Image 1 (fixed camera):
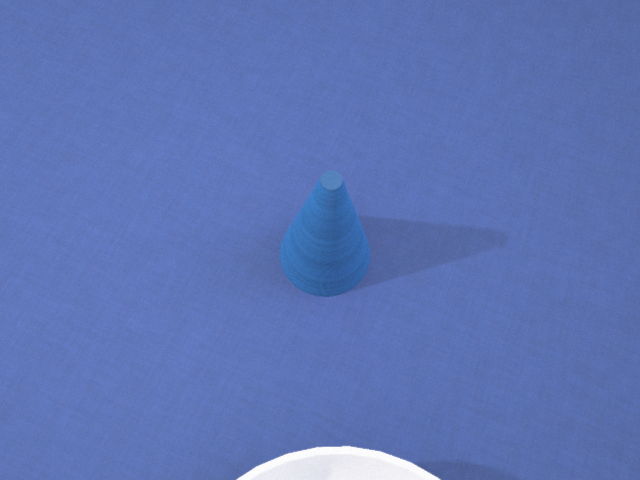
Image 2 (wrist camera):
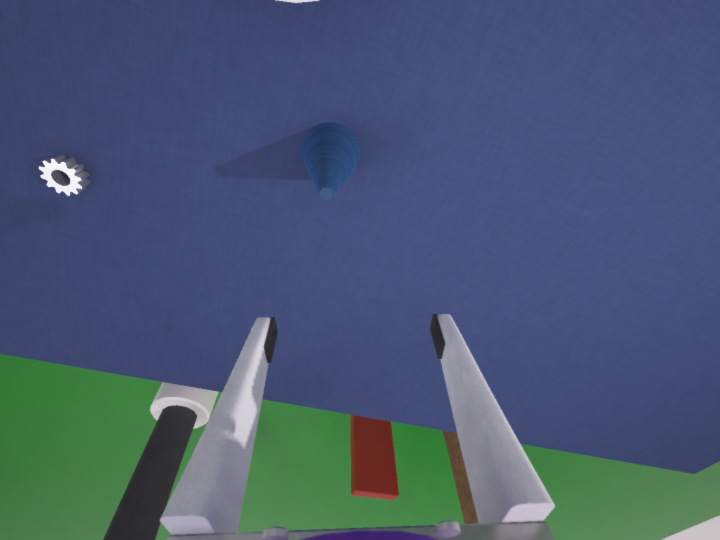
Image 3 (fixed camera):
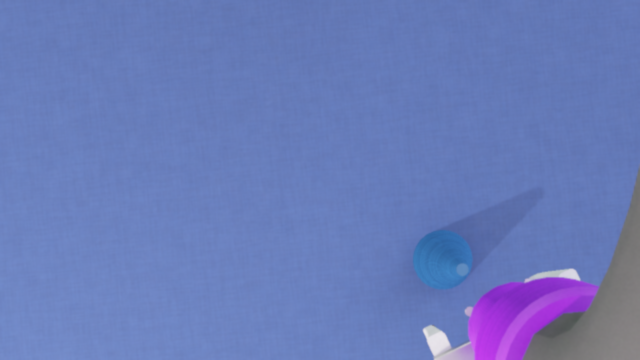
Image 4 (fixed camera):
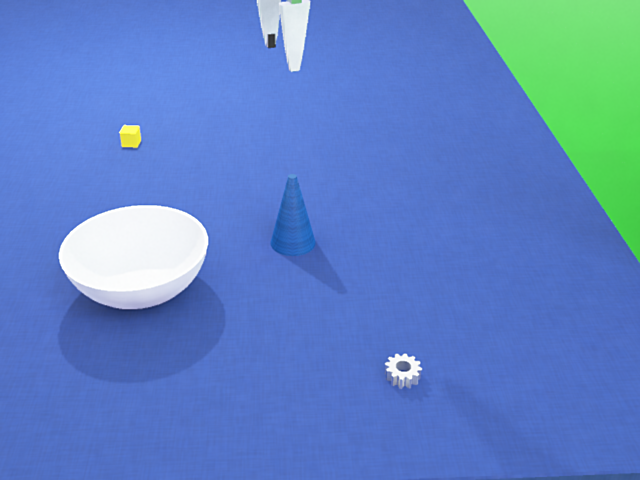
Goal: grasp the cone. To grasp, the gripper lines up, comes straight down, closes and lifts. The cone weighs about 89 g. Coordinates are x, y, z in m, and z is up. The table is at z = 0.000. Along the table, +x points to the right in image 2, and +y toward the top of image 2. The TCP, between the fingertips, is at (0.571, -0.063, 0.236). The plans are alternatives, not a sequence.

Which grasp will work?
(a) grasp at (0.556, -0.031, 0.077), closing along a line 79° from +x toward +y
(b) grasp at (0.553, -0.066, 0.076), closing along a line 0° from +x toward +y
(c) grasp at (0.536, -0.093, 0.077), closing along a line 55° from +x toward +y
(b)

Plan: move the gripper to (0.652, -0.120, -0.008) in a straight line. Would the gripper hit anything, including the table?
Yes.

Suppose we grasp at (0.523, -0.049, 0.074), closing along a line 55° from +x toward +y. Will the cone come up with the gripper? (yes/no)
no

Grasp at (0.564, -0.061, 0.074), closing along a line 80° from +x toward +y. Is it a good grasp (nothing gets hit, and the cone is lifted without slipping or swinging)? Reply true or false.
false

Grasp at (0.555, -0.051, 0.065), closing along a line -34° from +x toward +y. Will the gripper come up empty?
Yes

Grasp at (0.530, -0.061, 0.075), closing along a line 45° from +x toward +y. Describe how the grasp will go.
The fingers miss it, and close on air.

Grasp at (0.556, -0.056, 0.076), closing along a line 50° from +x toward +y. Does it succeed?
Yes.

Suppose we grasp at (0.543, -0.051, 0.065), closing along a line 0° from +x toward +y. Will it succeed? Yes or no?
No
